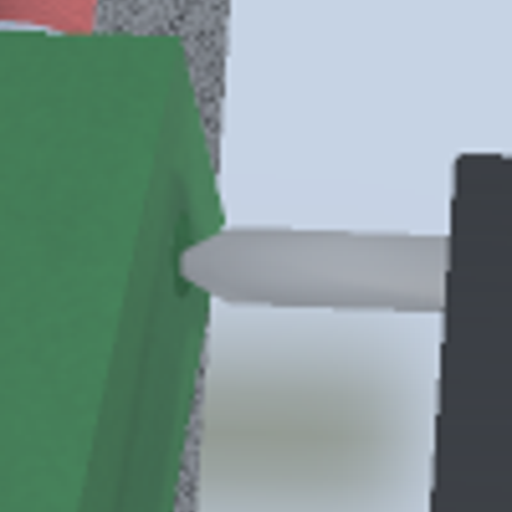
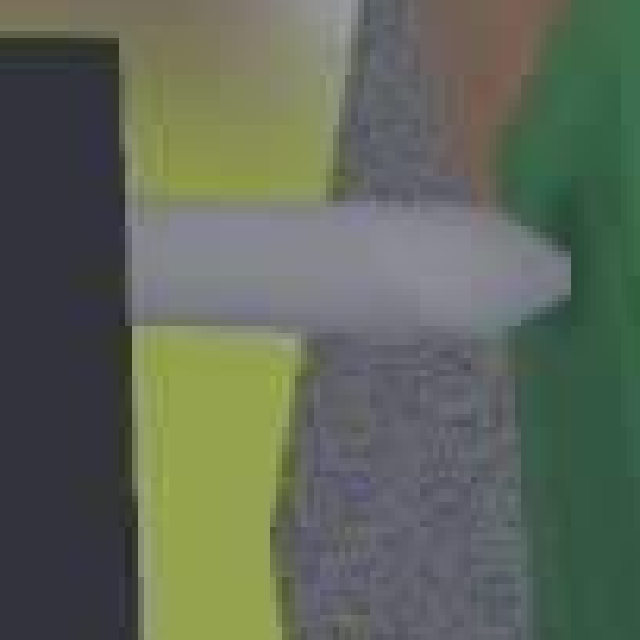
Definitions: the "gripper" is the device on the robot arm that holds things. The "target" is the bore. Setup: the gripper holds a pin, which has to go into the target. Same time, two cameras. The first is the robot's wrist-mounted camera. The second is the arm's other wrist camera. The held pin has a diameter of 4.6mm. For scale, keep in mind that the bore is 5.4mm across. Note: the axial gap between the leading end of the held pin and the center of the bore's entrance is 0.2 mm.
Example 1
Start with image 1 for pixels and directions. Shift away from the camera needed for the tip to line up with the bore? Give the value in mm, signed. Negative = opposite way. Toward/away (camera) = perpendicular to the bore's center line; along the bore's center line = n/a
0.3
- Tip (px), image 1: (184, 263)
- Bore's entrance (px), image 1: (183, 254)
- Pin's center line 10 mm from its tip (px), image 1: (353, 270)
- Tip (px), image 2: (565, 275)
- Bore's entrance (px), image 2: (568, 260)
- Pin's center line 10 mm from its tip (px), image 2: (282, 264)
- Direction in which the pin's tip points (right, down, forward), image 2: [1.00, 0.04, 0.05]
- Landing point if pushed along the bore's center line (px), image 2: (570, 276)
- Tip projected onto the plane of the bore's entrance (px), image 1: (181, 263)
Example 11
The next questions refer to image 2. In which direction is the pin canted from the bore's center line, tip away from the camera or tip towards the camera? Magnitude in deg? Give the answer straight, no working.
1.5 degrees away
